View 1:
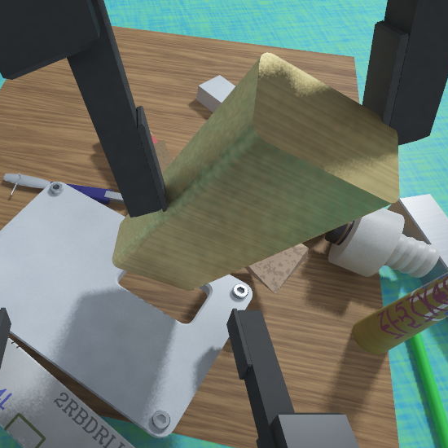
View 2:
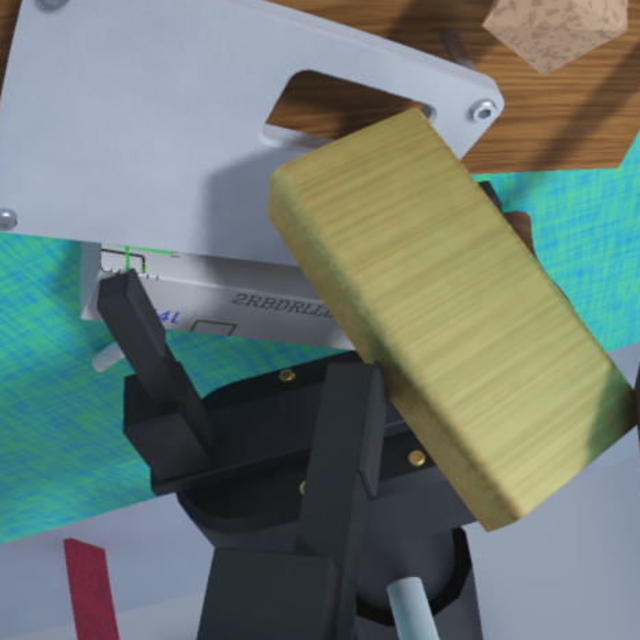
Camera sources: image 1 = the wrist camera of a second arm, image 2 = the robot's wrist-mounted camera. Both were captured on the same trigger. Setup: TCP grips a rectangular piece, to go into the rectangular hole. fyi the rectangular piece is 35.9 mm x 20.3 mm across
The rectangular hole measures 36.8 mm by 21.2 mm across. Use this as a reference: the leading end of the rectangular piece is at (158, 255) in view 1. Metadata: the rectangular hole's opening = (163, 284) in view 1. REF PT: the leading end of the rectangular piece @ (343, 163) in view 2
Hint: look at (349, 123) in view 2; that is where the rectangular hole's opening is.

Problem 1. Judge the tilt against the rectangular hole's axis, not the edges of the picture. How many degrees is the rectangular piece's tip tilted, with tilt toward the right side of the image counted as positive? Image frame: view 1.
-22.0°
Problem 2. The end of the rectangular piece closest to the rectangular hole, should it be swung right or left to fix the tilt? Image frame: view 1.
It should be swung right.
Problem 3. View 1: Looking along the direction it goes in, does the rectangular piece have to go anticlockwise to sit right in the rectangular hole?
No
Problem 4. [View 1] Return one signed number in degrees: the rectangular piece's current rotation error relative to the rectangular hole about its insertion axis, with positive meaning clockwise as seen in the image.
-25.0
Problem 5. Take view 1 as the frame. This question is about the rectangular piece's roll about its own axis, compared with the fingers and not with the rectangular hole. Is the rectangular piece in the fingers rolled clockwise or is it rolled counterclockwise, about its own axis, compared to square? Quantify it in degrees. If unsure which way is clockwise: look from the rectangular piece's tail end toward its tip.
Clockwise, 22.5°
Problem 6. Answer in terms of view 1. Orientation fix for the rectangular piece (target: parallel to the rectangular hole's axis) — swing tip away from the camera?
No
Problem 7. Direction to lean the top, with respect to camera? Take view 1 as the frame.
Away from the camera.
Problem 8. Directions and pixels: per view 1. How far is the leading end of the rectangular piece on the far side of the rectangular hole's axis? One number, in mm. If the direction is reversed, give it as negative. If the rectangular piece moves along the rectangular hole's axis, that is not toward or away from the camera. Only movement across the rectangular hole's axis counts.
3.3
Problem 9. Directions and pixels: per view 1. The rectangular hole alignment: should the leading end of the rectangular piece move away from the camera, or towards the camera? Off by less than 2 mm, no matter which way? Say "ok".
Towards
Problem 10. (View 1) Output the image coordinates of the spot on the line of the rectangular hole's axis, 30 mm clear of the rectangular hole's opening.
(172, 243)
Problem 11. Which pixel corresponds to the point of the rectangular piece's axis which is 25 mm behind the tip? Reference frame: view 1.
(190, 232)
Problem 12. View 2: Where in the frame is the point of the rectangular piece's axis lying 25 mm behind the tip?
(409, 255)
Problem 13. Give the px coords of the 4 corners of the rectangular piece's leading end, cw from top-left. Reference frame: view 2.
(269, 170), (422, 104), (404, 158), (268, 224)
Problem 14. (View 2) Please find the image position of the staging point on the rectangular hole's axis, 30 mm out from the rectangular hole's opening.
(376, 223)
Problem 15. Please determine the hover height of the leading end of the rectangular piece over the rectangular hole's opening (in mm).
15.7 mm
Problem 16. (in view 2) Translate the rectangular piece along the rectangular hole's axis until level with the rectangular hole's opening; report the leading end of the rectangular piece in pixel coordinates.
(331, 114)
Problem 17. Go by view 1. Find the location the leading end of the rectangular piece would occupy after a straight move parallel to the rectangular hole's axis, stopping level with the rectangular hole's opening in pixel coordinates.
(154, 275)
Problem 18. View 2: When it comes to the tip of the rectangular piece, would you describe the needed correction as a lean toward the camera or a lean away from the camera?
Away
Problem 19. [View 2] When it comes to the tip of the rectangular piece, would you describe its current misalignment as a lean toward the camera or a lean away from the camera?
Toward
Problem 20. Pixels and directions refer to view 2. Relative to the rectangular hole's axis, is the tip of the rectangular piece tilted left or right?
Left
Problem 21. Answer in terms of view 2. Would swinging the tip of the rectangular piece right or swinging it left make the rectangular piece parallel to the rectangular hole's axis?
Right
